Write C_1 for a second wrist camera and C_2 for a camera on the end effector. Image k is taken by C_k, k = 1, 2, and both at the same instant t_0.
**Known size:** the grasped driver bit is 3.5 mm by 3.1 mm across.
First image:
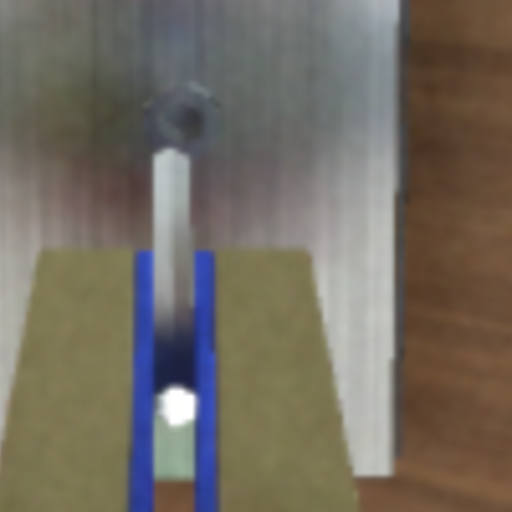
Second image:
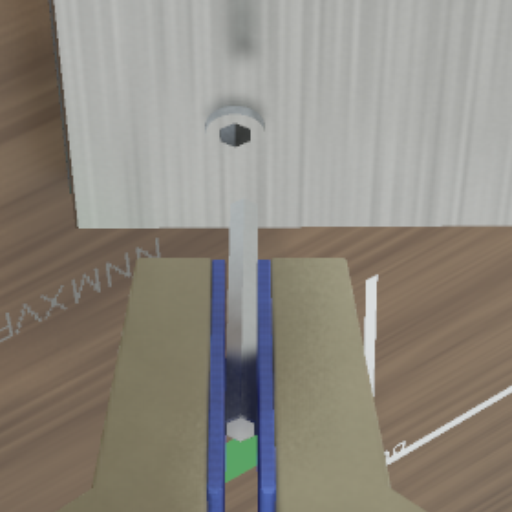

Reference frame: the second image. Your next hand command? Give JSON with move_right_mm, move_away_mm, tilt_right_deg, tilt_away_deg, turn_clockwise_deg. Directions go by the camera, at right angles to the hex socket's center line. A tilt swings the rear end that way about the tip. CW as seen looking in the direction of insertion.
{"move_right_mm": -1.0, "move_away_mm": 0.0, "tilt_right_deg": 1, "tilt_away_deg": 12, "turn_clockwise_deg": 0}
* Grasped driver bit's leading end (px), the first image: (170, 164)
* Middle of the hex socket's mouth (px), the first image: (182, 124)
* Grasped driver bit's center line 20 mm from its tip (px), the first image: (172, 293)
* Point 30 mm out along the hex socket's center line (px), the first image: (182, 239)
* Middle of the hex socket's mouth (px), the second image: (235, 135)
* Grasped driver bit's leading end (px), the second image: (244, 209)
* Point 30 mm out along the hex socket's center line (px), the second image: (234, 343)
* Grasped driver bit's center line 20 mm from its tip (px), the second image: (242, 327)
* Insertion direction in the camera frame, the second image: [0.00, -0.68, 0.73]
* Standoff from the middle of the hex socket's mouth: 12 mm
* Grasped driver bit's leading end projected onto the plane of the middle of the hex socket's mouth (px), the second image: (243, 135)
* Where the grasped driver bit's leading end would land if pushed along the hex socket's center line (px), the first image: (170, 124)
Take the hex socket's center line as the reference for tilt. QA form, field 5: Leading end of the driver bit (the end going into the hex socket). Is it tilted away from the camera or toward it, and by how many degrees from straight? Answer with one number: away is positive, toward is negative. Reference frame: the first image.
-12°
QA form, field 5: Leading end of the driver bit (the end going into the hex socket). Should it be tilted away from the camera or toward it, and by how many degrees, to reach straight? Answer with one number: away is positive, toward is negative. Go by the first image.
12°
